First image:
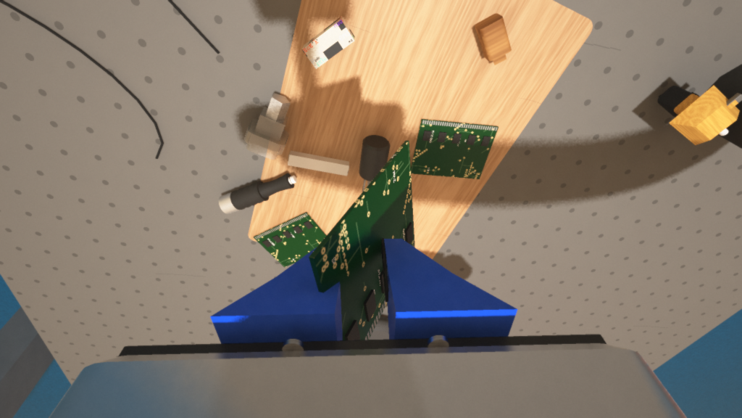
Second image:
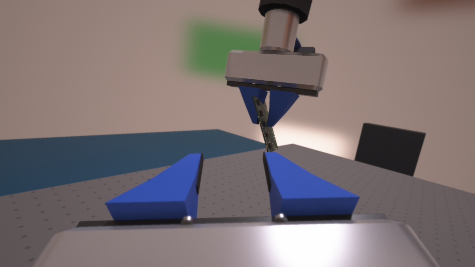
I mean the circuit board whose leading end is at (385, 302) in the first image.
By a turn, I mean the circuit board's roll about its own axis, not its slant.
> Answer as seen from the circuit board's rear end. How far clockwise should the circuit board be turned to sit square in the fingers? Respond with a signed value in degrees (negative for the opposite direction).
-26
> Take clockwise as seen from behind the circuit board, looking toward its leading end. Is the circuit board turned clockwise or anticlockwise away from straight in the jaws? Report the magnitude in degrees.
26° clockwise
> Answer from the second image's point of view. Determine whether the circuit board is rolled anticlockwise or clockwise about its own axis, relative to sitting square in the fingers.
Anticlockwise
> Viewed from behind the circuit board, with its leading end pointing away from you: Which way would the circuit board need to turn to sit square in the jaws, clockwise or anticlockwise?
Anticlockwise
